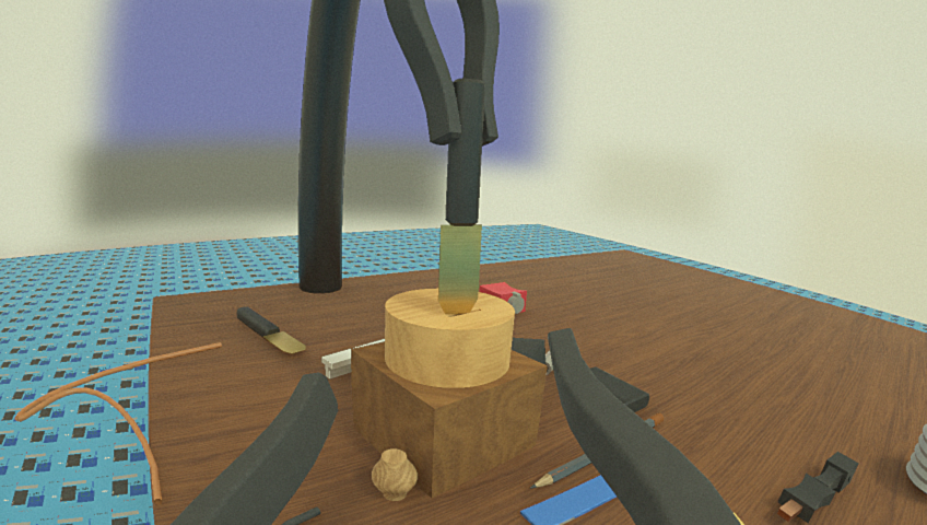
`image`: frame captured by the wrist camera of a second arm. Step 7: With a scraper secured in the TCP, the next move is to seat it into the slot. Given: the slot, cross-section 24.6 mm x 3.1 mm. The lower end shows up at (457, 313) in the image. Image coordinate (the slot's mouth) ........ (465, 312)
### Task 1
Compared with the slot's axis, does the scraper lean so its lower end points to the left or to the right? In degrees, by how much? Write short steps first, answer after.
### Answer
Lower end at (457, 313)
50 mm back along its center line: (461, 224)
If it were straight, that would be at (462, 223)
The difference has a component of 1.3 px to the left
At about 1.9 px/mm, that's 1.3 / 1.9 = 0.7 mm
Its upper end leans asin(0.7 / 50) = 1° that way, so its lower end points to the right
Answer: 1° right
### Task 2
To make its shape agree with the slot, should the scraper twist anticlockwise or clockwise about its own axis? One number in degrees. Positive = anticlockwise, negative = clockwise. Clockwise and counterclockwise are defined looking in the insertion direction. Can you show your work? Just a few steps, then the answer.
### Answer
Across its lower end, its midline runs from (445, 314) to (469, 312)
Matched to the slot, that would run from (447, 316) to (467, 310)
So it's rolled about 24° clockwise
Answer: 24
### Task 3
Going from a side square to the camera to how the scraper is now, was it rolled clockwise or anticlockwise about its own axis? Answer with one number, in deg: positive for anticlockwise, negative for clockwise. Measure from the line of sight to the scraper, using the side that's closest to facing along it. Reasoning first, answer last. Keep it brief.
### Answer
Across its lower end, its midline runs from (445, 314) to (469, 312)
Square to the camera, that would run from (444, 312) to (470, 314)
So it's rolled about 18° anticlockwise
Answer: 18
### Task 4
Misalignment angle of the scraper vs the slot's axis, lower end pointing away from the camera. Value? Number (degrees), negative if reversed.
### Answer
2
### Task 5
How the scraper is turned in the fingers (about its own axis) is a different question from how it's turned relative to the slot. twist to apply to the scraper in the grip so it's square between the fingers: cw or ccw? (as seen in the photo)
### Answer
ccw
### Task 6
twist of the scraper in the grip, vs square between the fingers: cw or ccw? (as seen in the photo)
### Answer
cw
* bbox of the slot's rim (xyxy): [446, 307, 482, 316]
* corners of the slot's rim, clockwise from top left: (446, 315), (479, 307), (482, 309), (450, 316)
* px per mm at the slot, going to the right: 1.8
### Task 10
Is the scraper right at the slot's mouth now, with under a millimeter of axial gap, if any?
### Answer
yes
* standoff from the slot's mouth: 0.3 mm
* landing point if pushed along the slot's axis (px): (457, 314)
